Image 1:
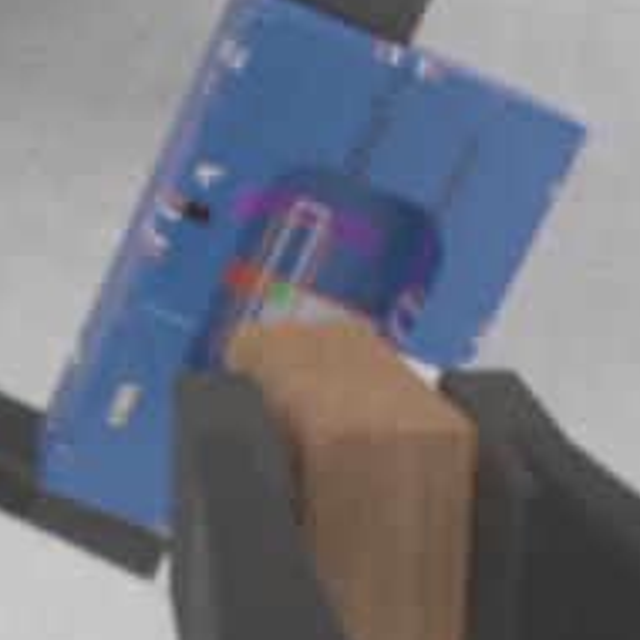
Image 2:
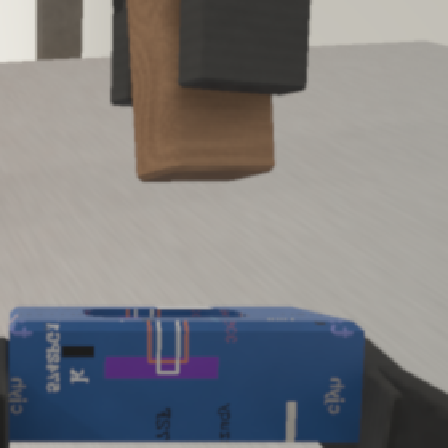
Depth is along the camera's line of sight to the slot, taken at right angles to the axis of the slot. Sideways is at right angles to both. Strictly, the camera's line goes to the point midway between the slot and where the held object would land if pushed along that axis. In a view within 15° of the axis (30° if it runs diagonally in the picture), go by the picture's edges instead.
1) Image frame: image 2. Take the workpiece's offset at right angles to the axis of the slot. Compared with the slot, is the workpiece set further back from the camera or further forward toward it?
Further forward
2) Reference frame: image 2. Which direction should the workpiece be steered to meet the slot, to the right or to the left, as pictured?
It should be steered to the left.
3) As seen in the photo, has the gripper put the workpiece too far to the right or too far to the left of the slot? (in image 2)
It has put it too far to the right.
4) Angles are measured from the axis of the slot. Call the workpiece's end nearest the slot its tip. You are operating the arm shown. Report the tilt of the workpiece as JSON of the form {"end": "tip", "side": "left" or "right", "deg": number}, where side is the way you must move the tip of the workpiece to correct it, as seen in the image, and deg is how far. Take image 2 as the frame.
{"end": "tip", "side": "left", "deg": 4}
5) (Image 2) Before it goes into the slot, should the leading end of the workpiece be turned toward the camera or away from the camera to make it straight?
away
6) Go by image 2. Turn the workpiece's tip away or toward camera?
away
